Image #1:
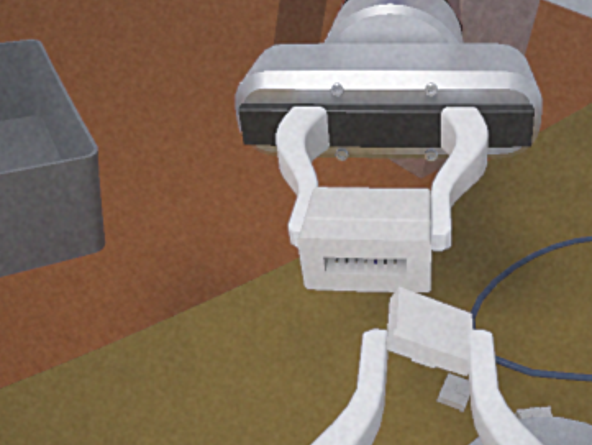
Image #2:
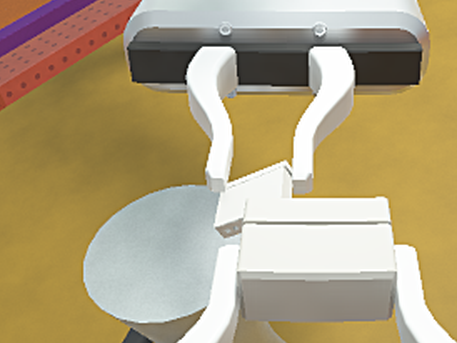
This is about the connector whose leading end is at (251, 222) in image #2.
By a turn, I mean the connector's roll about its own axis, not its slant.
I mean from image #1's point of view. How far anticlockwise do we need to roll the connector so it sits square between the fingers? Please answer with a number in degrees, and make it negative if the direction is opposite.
29
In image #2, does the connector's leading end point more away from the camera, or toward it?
toward
